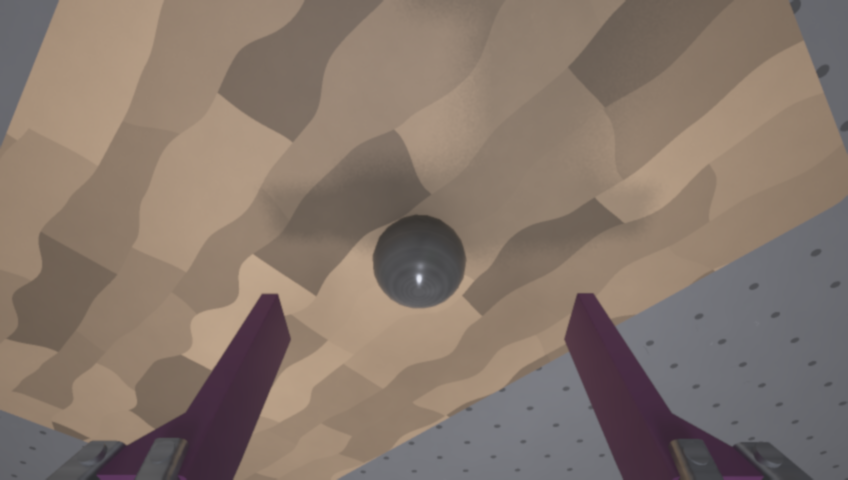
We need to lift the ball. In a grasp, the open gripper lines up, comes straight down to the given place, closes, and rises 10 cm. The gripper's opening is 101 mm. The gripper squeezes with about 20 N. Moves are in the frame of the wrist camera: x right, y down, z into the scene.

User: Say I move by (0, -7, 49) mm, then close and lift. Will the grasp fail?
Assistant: No.
